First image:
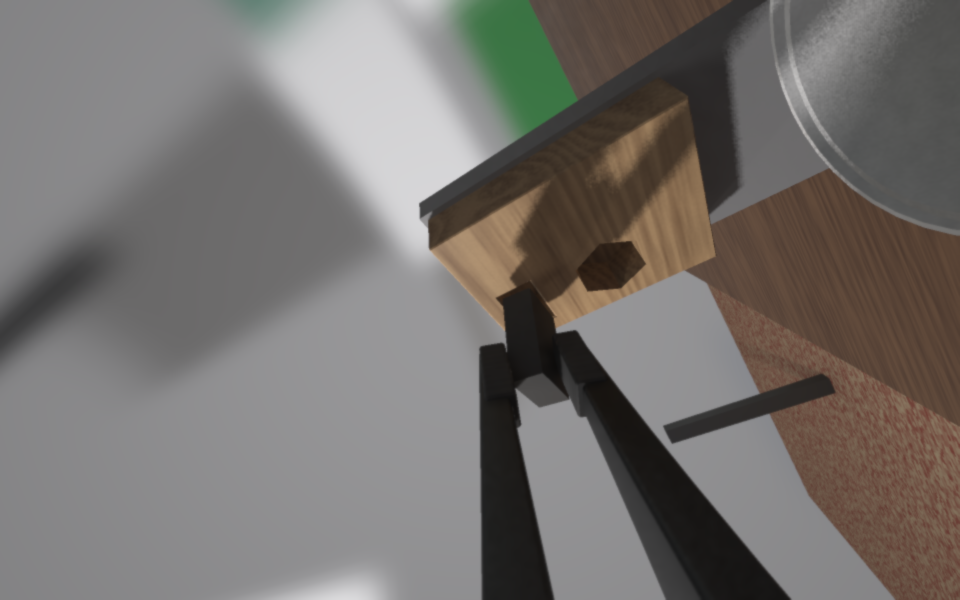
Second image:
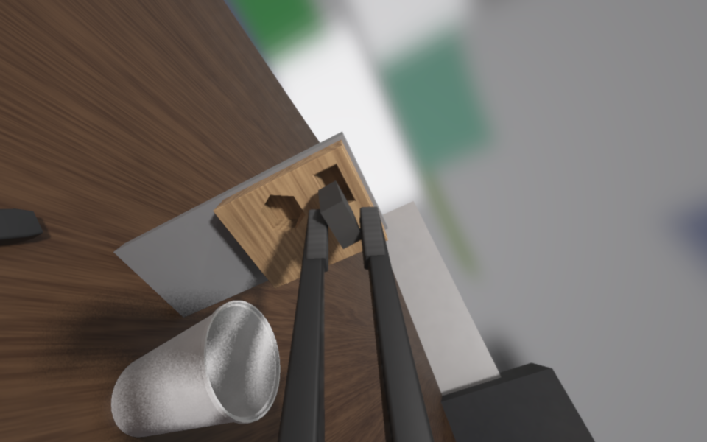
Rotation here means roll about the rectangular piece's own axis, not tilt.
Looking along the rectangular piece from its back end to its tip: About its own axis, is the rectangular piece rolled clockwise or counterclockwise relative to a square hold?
Counterclockwise
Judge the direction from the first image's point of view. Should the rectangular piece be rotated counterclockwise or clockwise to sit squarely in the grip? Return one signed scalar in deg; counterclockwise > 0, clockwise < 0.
-25
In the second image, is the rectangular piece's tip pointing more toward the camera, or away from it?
Away
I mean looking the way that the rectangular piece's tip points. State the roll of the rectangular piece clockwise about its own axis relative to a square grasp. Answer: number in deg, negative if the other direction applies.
-25
